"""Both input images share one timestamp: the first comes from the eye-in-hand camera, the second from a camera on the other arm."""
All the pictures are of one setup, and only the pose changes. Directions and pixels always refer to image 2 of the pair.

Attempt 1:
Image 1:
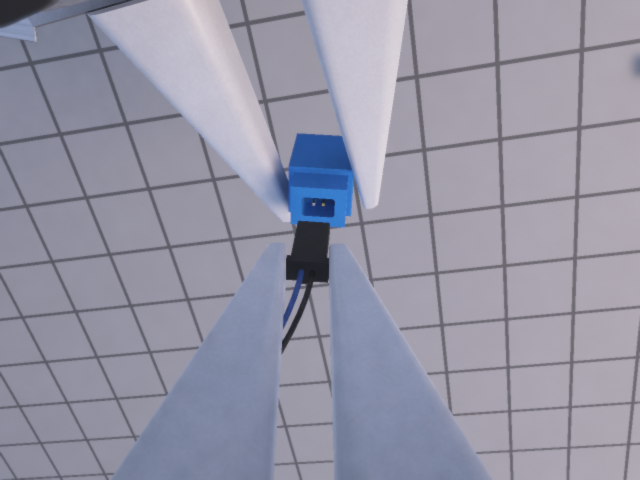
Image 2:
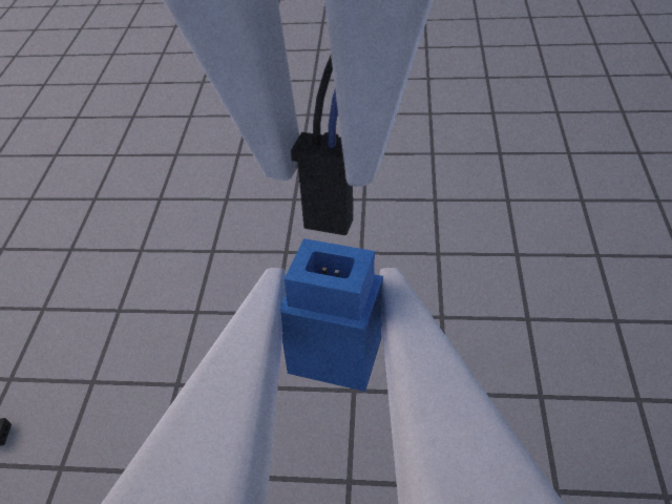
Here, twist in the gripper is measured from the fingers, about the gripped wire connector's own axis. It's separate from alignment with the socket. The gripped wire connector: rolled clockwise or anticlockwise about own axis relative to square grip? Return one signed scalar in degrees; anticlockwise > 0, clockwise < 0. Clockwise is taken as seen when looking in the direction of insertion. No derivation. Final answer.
-0.1

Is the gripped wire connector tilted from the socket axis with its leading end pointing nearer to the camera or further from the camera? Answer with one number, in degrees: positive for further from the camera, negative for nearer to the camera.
0.0

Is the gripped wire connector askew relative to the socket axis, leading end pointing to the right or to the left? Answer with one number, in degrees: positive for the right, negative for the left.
0.0

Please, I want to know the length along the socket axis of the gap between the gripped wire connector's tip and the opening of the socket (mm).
10.3

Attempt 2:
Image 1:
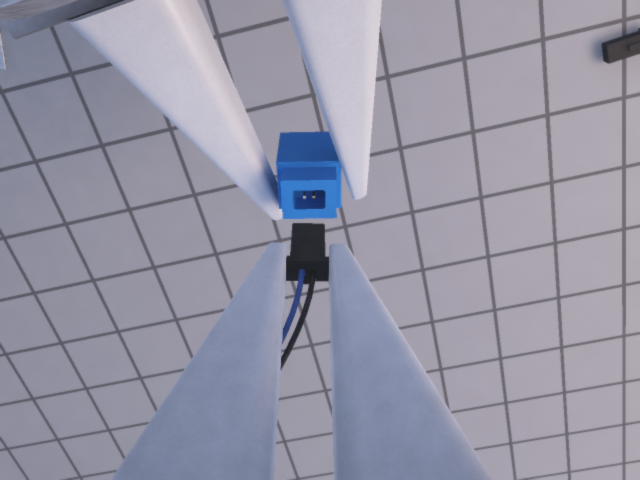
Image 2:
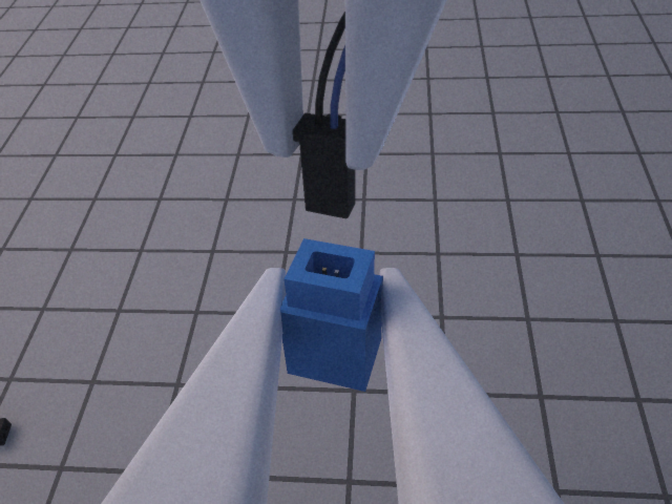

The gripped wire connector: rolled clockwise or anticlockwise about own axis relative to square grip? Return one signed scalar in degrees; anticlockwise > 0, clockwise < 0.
0.0

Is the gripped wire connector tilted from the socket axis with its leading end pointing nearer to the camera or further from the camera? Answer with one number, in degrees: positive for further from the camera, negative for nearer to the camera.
0.0

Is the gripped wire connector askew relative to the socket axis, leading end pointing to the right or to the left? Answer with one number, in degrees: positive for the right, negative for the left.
0.0

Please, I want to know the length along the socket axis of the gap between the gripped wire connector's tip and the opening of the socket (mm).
12.6

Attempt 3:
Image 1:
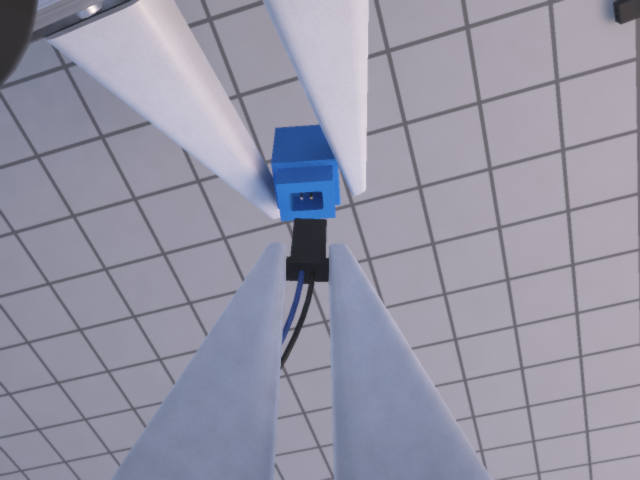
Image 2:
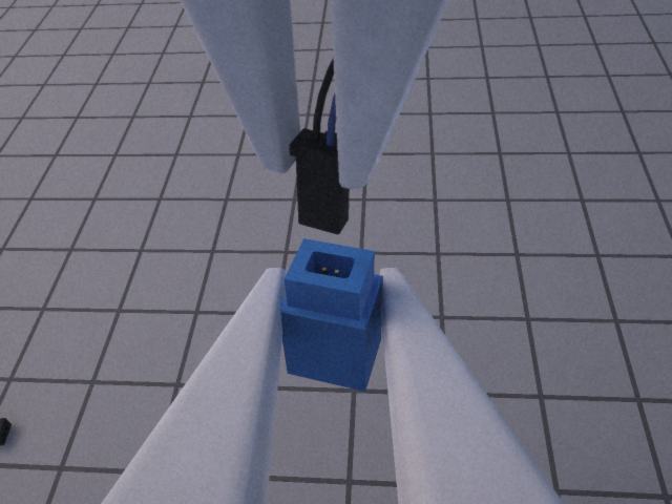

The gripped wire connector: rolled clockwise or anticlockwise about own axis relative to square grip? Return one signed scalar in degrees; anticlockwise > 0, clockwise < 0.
0.0

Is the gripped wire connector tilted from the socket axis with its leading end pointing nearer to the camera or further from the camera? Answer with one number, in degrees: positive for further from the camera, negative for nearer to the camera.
-1.0

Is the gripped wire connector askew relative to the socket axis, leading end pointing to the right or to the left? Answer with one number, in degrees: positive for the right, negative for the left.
-2.5

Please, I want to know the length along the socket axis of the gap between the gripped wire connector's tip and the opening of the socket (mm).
9.8

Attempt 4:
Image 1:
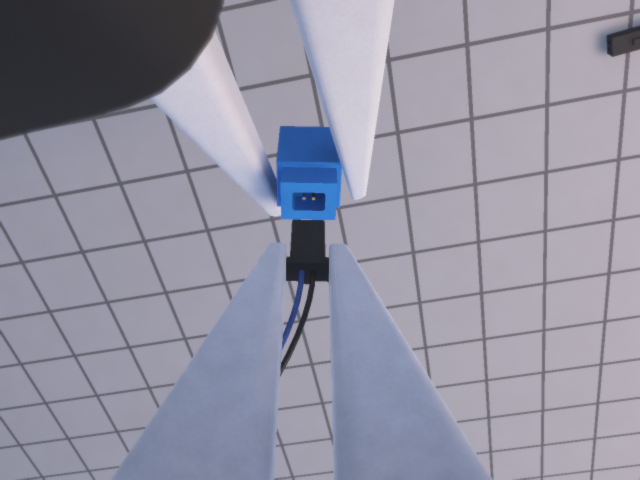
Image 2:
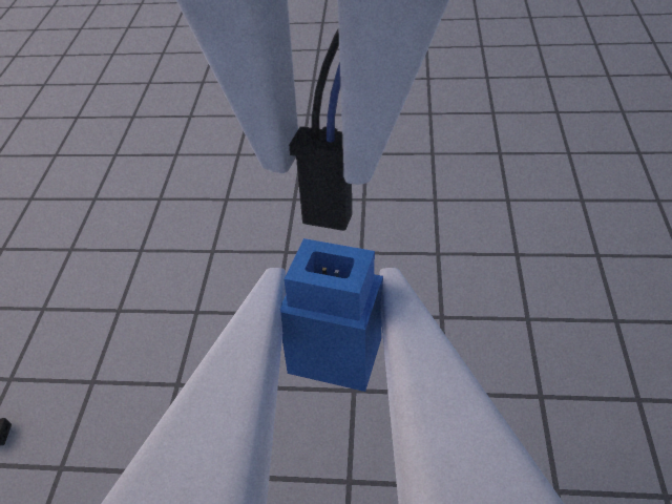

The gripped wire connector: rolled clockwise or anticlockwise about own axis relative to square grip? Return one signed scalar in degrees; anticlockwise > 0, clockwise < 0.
0.0

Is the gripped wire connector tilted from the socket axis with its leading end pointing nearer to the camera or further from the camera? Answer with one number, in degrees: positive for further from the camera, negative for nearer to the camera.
0.0

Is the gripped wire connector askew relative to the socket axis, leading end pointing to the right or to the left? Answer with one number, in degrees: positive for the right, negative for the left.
0.0

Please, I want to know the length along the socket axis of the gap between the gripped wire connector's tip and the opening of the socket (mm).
11.3

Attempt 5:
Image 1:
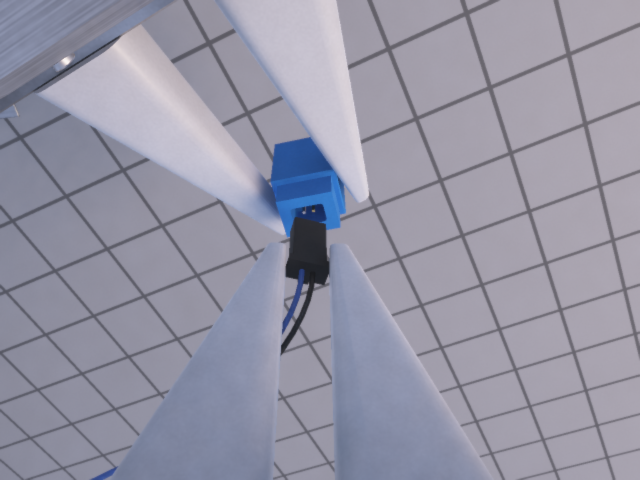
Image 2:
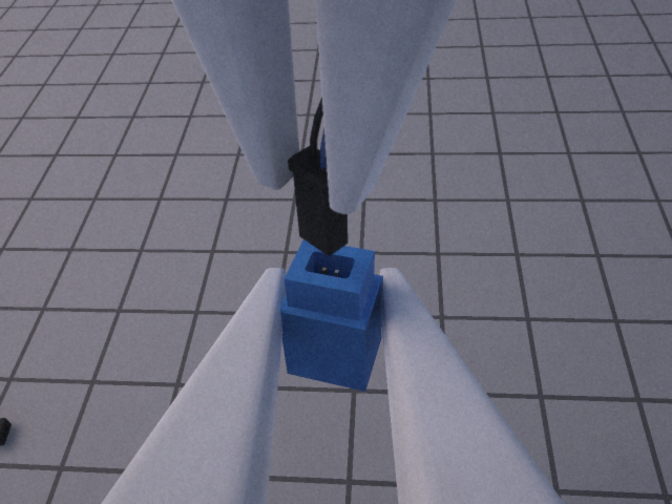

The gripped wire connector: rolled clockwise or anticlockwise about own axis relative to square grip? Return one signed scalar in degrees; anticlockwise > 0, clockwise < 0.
-14.7

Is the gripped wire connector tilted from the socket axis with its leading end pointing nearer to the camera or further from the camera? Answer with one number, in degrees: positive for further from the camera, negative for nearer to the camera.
0.0

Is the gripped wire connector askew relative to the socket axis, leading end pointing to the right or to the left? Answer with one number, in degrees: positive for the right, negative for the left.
0.0

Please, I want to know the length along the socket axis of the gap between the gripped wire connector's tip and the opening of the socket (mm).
7.8

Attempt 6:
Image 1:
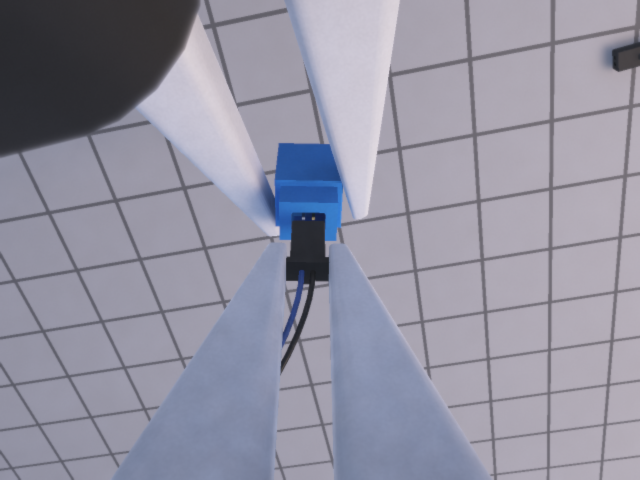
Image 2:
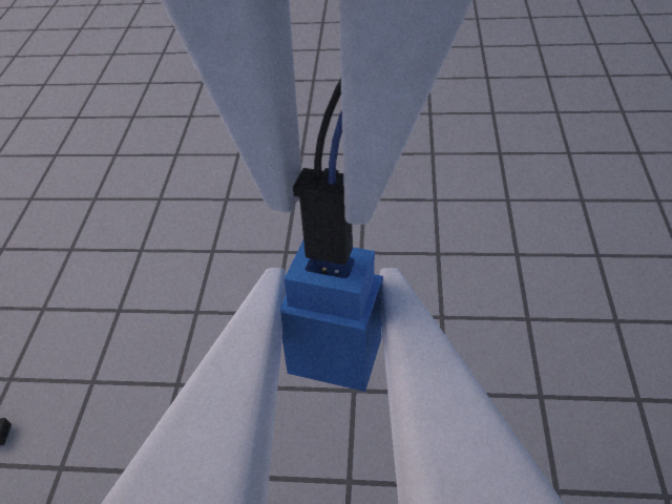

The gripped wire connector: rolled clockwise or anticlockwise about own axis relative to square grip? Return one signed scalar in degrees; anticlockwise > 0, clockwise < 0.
0.0

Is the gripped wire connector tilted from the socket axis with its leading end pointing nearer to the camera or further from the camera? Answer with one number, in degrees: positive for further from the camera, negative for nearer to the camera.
0.0

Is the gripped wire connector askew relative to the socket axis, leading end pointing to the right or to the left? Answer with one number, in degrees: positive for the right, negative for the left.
0.0

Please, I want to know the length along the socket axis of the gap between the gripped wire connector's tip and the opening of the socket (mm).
3.2
